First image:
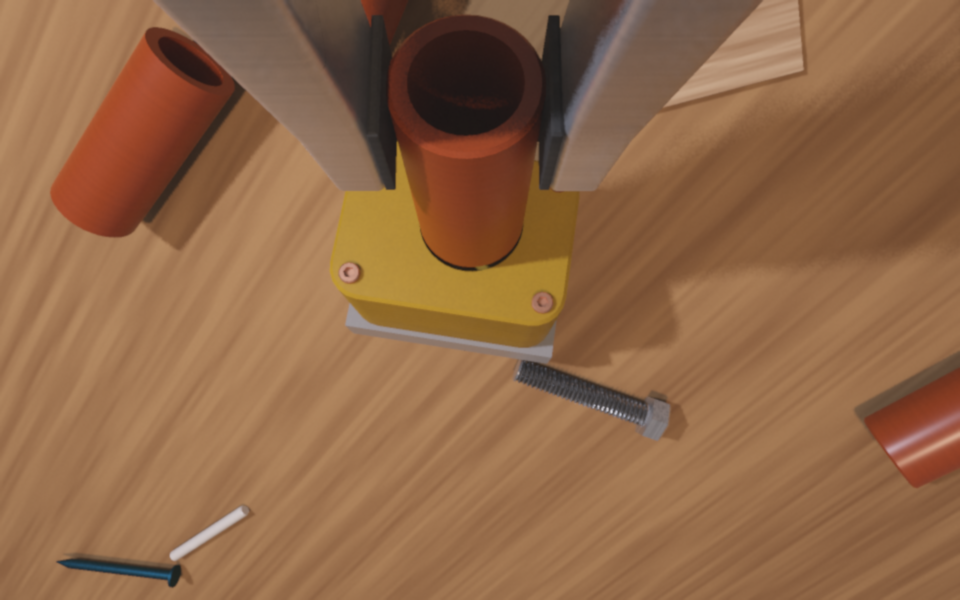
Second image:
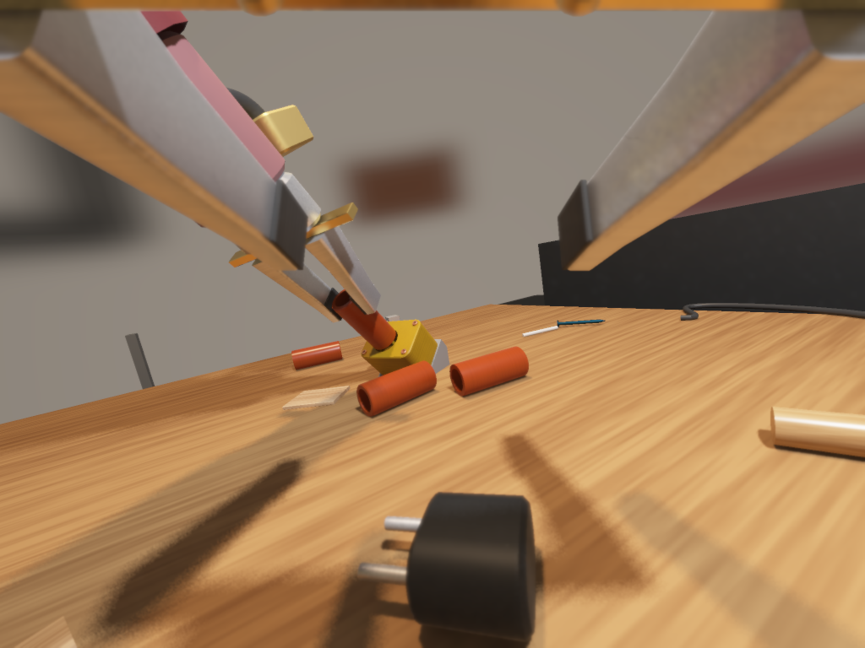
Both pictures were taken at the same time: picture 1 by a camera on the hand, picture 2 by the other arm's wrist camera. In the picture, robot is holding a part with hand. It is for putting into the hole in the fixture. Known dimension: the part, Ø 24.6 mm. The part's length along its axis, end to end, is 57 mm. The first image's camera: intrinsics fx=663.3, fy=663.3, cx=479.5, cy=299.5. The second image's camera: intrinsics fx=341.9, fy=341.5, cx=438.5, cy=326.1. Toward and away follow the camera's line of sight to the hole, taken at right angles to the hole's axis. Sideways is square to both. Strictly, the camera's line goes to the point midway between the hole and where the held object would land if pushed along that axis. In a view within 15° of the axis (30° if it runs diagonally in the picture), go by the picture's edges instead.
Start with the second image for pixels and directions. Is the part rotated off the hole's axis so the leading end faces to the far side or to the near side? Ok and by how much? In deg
0°

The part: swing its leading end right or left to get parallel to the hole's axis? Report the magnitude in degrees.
0°
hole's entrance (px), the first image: [471, 221]
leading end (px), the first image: [471, 216]
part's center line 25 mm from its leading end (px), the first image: [469, 171]
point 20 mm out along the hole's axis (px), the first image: [470, 189]
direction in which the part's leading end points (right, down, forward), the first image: [0.00, 0.24, 0.97]
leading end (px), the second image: [384, 338]
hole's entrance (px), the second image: [386, 340]
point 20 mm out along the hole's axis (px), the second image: [373, 327]
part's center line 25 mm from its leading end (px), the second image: [367, 322]
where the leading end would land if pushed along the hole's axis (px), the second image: [386, 340]
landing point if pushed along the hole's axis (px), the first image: [471, 221]

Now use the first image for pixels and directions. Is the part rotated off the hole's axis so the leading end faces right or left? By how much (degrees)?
0°

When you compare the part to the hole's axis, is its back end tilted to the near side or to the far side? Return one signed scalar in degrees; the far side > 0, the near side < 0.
1
